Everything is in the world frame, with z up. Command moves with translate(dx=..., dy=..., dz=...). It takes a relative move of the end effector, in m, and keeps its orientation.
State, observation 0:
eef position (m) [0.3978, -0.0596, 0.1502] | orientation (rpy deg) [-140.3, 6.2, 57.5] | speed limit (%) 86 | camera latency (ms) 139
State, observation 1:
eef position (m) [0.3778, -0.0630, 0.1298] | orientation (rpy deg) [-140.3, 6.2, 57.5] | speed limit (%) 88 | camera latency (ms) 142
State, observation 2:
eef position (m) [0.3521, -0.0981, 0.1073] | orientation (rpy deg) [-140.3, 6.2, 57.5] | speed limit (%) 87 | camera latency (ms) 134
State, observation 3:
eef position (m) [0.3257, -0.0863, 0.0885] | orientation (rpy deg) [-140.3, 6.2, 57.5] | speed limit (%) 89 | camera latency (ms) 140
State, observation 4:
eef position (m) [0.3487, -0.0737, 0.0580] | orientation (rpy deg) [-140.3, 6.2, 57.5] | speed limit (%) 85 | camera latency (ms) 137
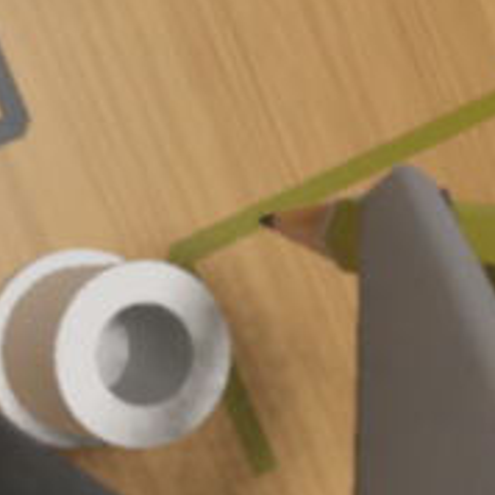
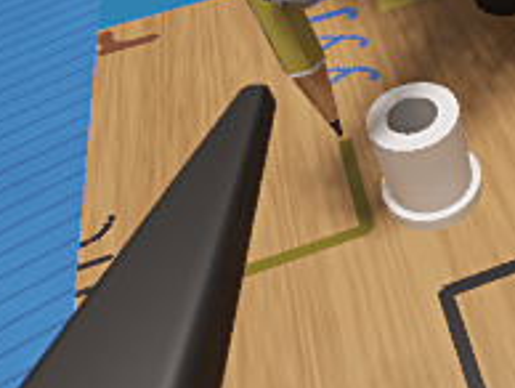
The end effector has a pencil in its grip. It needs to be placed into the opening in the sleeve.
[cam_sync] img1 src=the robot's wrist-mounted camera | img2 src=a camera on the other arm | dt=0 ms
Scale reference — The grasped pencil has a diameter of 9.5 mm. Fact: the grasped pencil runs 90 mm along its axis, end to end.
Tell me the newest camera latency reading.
137 ms

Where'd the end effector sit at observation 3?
[0.3257, -0.0863, 0.0885]
